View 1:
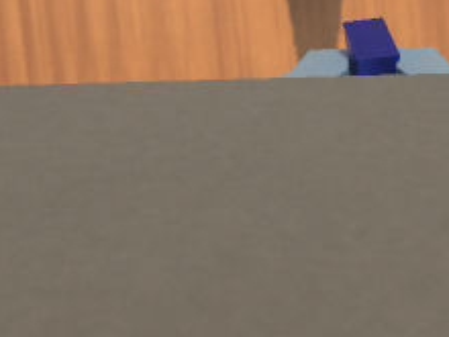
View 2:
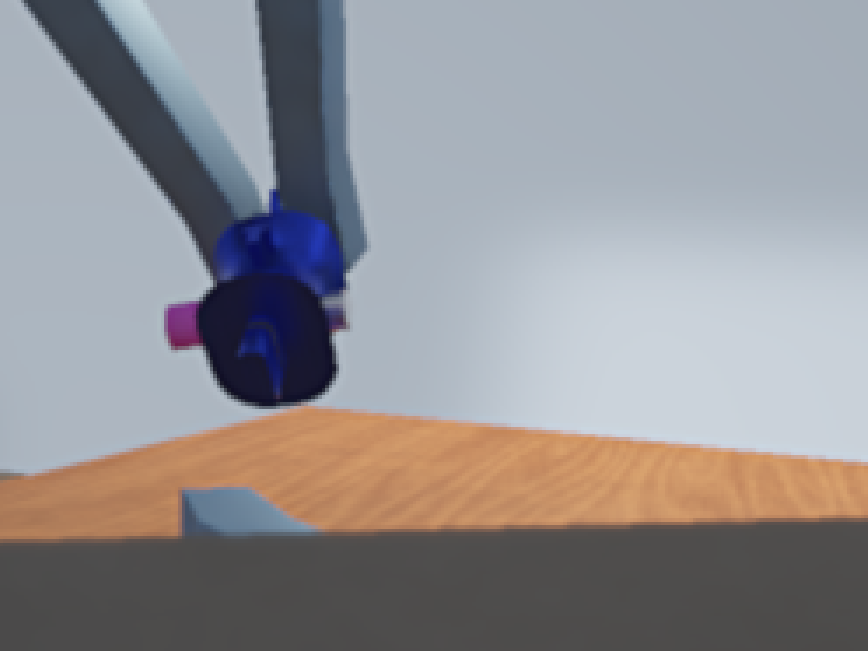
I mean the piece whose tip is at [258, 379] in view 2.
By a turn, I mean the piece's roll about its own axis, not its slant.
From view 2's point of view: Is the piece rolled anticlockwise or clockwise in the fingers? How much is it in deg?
clockwise, 11°
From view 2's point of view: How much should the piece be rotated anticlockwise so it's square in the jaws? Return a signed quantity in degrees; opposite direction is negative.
11
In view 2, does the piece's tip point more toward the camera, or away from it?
toward
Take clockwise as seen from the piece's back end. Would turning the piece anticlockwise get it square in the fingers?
no
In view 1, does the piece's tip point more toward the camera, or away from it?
away
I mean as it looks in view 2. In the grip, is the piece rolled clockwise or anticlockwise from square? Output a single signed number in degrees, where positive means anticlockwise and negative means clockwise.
-11
